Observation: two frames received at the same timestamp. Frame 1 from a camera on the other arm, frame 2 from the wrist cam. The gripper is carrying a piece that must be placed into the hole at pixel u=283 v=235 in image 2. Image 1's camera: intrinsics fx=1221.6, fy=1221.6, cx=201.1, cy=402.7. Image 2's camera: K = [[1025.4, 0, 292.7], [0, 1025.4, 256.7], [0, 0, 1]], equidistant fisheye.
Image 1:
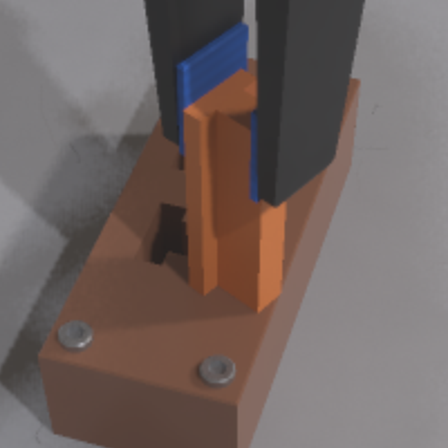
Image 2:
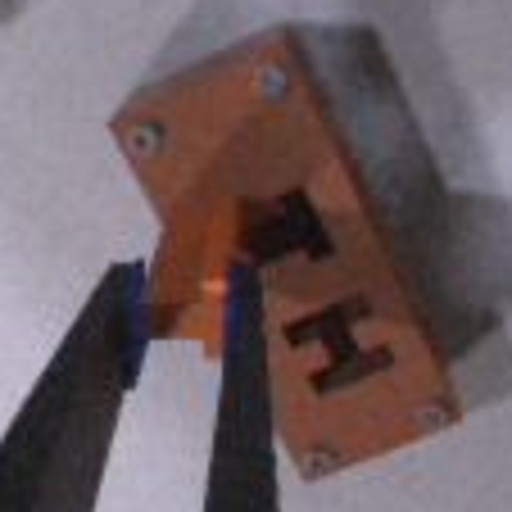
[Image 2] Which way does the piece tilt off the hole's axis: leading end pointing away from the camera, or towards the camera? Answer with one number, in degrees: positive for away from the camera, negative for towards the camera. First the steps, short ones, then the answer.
Leading end at (203, 228)
30 mm back along its center line: (189, 289)
If it were straight, that would be at (189, 289)
The difference has a component of 0.0 px away from the camera
At about 5.27 px/mm, that's 0.0 / 5.27 = 0.0 mm
Its rear end leans asin(0.0 / 30) = 0° that way
So: 0
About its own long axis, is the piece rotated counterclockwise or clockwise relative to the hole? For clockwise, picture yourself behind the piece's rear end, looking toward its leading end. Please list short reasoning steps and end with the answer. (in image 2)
Across its leading end, its midline runs from (168, 228) to (238, 228)
Matched to the hole, that would run from (172, 242) to (234, 214)
So it's rolled about 25° clockwise
So: Clockwise
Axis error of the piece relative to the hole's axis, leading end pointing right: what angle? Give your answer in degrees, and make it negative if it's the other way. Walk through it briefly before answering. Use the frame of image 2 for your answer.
Leading end at (203, 228)
30 mm back along its center line: (189, 289)
If it were straight, that would be at (189, 289)
The difference has a component of 0.0 px left
At about 5.78 px/mm, that's 0.0 / 5.78 = 0.0 mm
Its rear end leans asin(0.0 / 30) = 0° that way
So: 0
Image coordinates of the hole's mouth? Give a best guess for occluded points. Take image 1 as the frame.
(186, 238)
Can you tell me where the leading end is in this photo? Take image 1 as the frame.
(241, 284)
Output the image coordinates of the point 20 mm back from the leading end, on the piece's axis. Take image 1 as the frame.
(242, 209)
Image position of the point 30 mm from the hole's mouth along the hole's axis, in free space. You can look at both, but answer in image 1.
(181, 120)
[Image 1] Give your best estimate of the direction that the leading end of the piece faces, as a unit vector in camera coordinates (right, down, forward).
[0.02, 0.59, 0.81]
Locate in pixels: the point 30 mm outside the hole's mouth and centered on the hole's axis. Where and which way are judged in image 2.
(282, 296)
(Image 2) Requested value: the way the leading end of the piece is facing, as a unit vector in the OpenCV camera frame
[0.00, -0.38, 0.93]
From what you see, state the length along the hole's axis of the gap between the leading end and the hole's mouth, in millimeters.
0.1
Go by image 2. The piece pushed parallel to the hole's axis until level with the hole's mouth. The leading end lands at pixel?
(203, 228)
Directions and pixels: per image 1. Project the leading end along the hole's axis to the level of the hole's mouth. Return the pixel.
(241, 284)
